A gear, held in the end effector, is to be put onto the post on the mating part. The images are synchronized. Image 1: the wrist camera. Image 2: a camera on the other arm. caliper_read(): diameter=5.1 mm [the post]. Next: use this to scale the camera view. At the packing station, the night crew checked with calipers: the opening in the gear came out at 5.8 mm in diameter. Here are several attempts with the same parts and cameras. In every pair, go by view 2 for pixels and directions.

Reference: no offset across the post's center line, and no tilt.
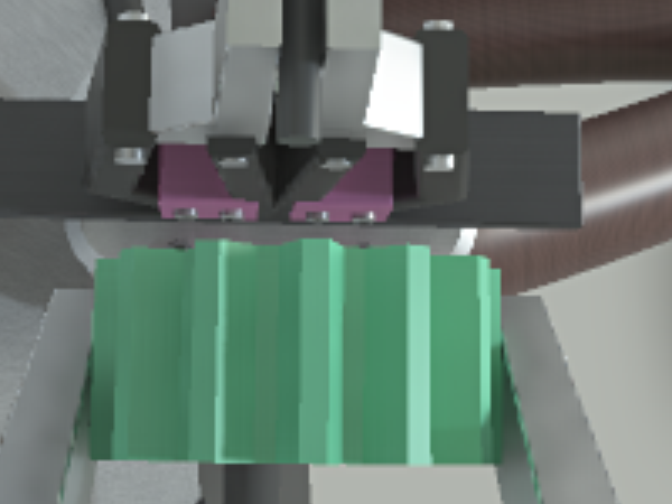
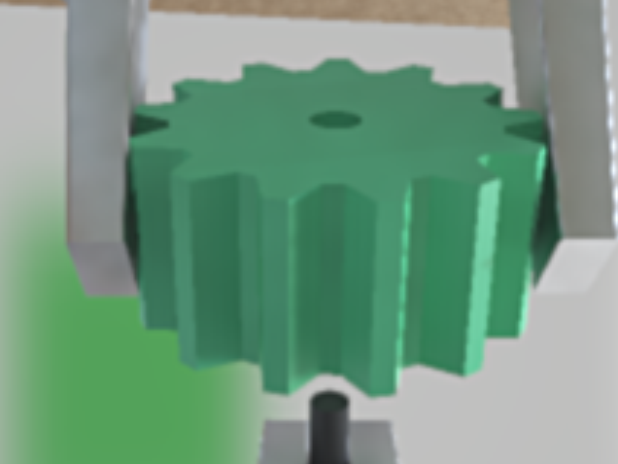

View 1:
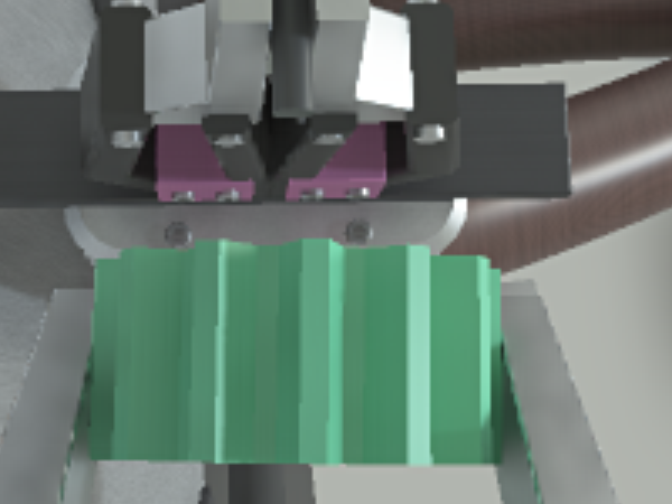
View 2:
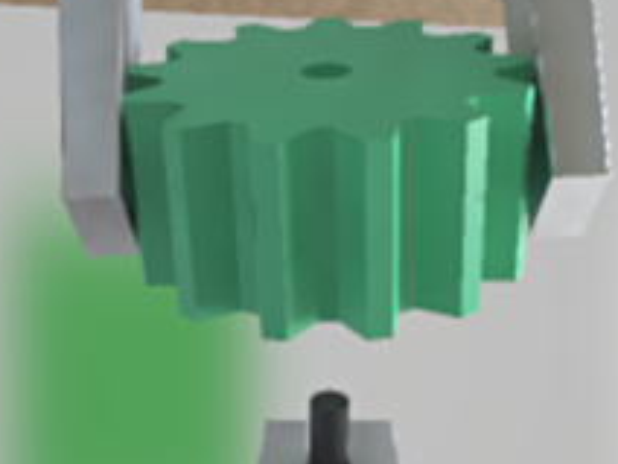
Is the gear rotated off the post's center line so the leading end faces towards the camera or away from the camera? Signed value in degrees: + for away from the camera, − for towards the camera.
0
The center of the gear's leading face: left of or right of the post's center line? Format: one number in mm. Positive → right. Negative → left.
-0.3
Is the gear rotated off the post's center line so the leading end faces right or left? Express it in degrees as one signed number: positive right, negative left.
2
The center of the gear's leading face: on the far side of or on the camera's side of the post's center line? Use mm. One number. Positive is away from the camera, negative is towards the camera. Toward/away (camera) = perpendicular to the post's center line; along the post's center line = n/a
4.0

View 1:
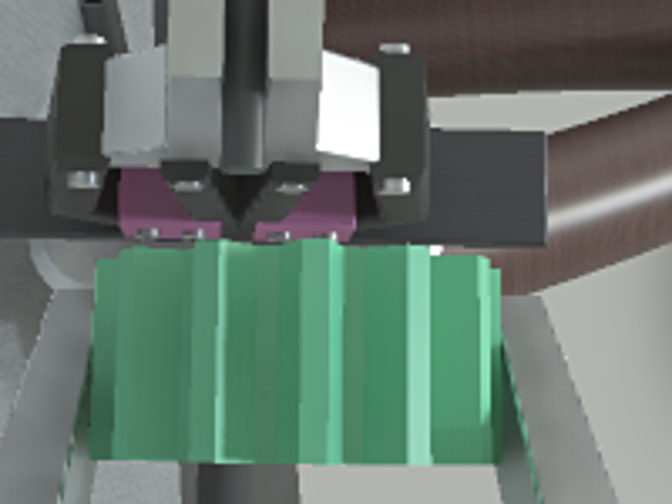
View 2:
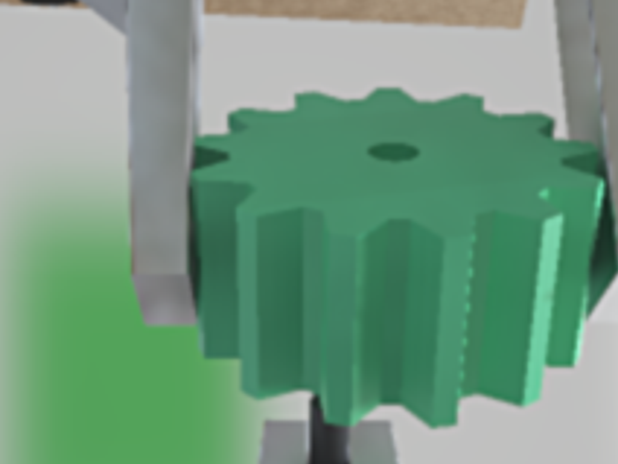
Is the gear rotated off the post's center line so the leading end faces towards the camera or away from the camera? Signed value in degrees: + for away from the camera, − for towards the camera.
0
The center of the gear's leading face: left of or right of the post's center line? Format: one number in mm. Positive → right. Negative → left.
6.5
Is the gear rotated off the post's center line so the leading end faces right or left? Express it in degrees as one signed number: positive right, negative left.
0
